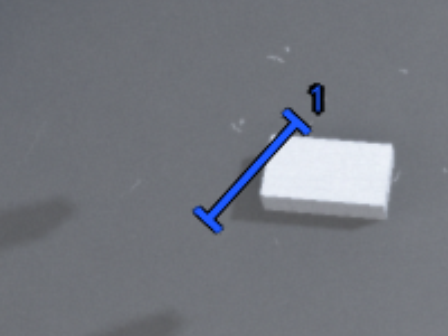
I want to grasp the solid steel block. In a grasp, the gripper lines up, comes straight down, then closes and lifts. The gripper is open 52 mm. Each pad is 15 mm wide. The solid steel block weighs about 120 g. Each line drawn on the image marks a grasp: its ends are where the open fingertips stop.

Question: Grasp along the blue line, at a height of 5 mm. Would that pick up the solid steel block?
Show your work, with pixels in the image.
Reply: Open fingertips: (207, 219) and (296, 121)
Way in: clear.
The fingers overlap it by 8 mm from their tips.
They meet a corner or a slope.
That's too steep for friction to hold.
Answer: No.
